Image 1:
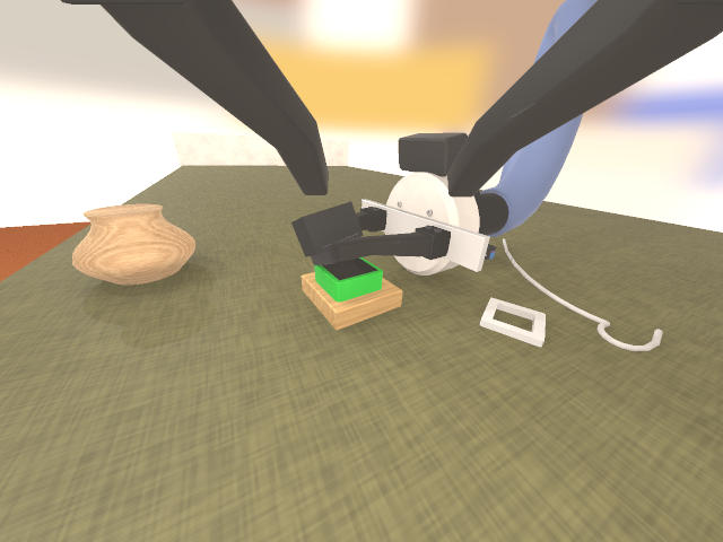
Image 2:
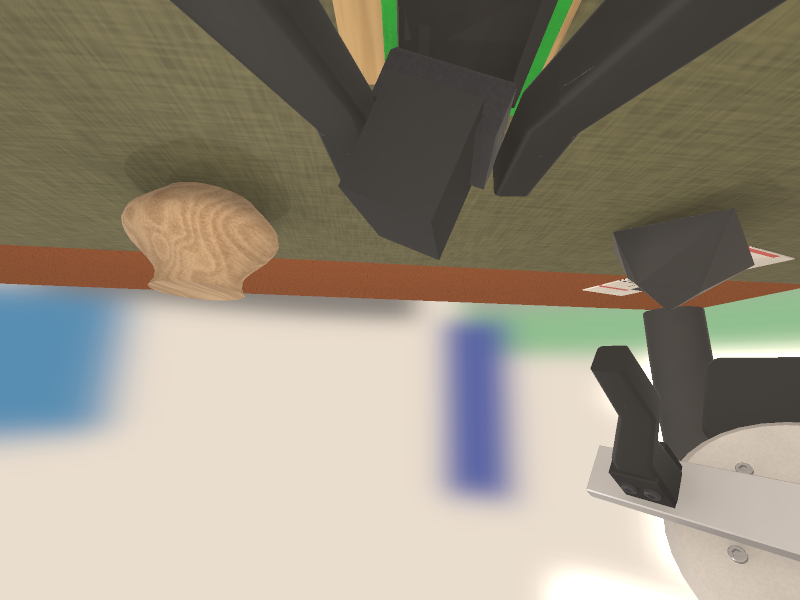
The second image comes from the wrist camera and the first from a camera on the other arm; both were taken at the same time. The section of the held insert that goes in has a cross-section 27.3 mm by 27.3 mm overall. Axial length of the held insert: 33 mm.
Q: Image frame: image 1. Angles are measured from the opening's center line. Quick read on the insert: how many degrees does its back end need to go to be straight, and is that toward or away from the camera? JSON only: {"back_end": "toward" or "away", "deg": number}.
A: {"back_end": "toward", "deg": 15}
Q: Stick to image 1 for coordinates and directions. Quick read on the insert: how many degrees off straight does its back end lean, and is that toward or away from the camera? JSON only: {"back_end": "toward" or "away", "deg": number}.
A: {"back_end": "away", "deg": 15}
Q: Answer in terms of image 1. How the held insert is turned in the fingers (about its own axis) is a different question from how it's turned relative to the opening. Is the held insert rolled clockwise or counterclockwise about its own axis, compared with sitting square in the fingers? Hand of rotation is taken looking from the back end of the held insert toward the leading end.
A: counterclockwise
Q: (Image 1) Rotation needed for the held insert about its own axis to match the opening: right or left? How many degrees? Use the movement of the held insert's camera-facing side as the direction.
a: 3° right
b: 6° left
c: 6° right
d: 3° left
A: b
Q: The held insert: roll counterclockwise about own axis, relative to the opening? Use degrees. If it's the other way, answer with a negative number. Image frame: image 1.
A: 6
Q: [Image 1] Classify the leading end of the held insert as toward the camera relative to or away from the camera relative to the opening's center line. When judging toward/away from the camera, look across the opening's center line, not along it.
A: toward
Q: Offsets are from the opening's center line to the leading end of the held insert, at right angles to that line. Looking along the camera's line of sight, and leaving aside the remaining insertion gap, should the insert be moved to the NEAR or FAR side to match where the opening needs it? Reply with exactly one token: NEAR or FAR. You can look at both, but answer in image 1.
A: FAR
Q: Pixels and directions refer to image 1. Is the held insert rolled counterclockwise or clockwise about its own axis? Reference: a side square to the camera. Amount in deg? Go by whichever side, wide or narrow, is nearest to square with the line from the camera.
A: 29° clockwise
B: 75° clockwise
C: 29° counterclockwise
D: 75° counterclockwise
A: C
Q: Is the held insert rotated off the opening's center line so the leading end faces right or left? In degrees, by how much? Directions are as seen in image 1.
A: 20° right
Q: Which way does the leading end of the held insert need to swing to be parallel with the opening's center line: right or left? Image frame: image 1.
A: left
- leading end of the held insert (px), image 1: (339, 257)
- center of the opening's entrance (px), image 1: (348, 266)
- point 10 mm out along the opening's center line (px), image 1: (348, 253)
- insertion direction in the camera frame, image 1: [-0.03, 0.90, 0.44]
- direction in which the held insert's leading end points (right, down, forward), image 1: [0.33, 0.92, 0.20]
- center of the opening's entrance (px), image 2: (466, 56)
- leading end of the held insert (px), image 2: (454, 103)
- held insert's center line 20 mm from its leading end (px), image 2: (420, 180)
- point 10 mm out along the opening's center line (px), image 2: (467, 94)
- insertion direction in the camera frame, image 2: [0.02, -0.98, 0.21]
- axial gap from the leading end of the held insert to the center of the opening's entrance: 7.2 mm
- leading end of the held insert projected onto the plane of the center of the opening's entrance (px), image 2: (453, 78)
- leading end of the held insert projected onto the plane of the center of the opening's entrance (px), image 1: (339, 267)
